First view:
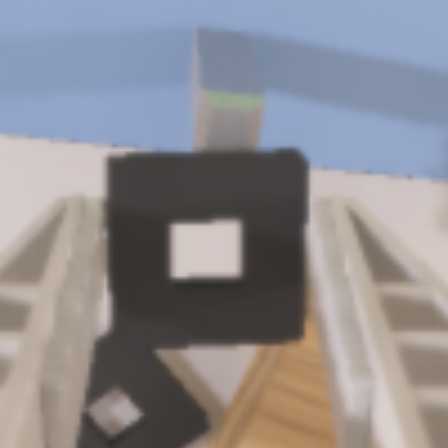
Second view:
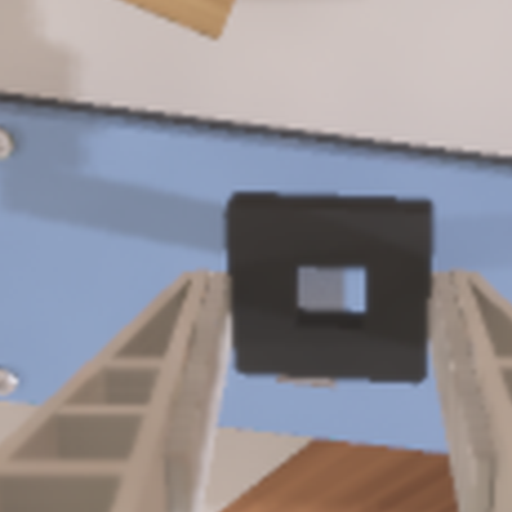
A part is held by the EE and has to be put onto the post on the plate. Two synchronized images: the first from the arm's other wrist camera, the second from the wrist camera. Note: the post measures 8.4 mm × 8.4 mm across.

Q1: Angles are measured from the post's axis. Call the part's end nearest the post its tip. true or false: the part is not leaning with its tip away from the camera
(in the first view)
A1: false
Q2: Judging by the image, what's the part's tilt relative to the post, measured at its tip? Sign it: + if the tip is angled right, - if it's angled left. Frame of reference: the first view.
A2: -4°
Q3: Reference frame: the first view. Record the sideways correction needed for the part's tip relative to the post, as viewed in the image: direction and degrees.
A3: Right, 4°
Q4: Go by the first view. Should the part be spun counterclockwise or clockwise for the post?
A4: Clockwise
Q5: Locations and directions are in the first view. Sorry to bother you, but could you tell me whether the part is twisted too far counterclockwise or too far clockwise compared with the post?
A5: Counterclockwise
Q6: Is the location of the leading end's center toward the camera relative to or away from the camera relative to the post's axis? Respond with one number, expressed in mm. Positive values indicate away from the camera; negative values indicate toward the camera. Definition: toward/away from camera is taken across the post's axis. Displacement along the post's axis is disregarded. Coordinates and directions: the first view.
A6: 14.5
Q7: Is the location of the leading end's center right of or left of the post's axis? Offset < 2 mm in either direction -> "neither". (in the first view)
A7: Left
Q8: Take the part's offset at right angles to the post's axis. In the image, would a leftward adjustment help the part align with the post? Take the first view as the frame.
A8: No
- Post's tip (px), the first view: [229, 128]
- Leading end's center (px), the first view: [205, 244]
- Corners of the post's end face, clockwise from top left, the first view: [211, 105], [253, 110], [247, 150], [205, 145]
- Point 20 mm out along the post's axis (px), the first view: [238, 187]
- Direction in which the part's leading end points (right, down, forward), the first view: [-0.09, -0.29, 0.95]
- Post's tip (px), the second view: [309, 366]
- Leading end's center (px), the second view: [331, 281]
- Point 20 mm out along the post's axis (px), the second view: [301, 455]
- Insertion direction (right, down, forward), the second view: [0.03, -0.43, 0.90]
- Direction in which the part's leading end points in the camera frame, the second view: [0.09, -0.51, 0.86]
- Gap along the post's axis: 3.1 mm
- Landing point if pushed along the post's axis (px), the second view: [332, 270]
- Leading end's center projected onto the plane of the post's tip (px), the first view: [204, 234]
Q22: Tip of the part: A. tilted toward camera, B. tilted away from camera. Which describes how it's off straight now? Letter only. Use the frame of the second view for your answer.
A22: A
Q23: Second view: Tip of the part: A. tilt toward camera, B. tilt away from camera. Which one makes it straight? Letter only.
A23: B
